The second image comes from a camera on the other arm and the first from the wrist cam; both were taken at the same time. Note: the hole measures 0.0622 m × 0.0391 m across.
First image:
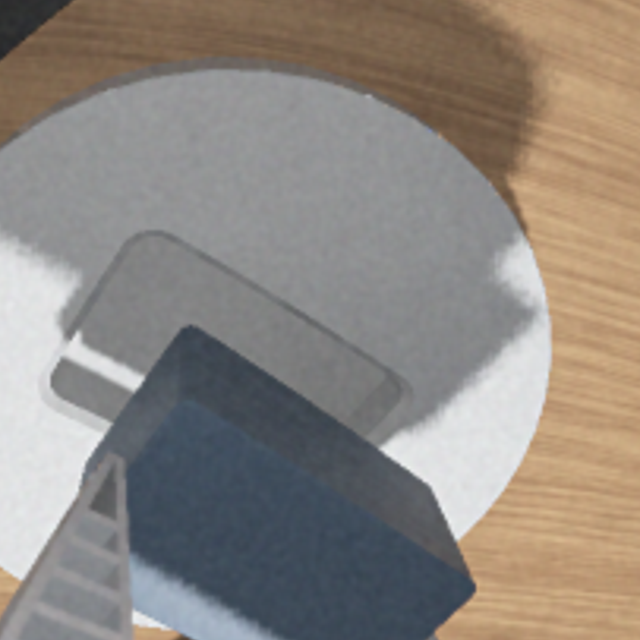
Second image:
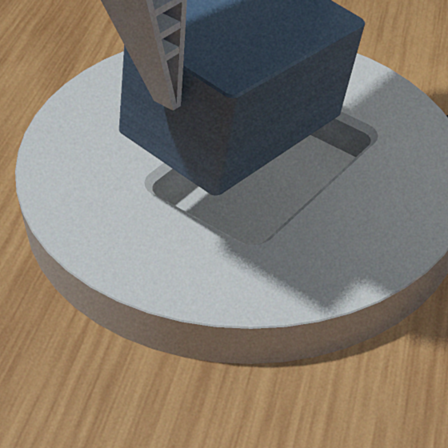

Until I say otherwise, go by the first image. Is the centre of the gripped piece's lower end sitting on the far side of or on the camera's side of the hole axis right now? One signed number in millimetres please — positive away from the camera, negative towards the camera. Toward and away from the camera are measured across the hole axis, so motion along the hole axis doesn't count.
+9.2
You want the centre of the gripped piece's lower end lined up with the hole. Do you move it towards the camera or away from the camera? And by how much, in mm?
Towards, 9.2 mm
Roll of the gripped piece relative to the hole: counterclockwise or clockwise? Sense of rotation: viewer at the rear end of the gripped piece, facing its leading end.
Clockwise
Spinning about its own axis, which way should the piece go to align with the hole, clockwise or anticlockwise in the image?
It should go anticlockwise.
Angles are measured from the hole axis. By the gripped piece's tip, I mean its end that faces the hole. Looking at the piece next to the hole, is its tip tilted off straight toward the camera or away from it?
Its tip is tilted off away from the camera.
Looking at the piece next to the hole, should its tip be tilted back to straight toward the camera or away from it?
Its tip should be tilted back toward the camera.
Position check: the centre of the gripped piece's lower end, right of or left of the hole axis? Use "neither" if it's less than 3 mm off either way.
Right
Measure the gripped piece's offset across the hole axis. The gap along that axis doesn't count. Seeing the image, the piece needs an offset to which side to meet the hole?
The left
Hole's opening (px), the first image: [229, 391]
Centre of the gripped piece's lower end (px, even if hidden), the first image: [263, 477]
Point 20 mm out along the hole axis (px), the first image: [235, 453]
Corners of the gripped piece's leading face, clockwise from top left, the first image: [188, 323], [433, 490], [322, 602], [84, 468]
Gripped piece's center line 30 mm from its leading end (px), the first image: [276, 576]
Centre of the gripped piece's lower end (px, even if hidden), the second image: [235, 122]
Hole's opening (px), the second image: [266, 157]
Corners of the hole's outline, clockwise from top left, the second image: [144, 183], [275, 84], [377, 133], [255, 244]
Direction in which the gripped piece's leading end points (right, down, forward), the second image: [-0.23, 0.66, 0.71]
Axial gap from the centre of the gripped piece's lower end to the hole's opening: 16.4 mm
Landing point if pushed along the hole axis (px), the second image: [235, 167]
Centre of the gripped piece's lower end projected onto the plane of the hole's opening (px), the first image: [256, 427]
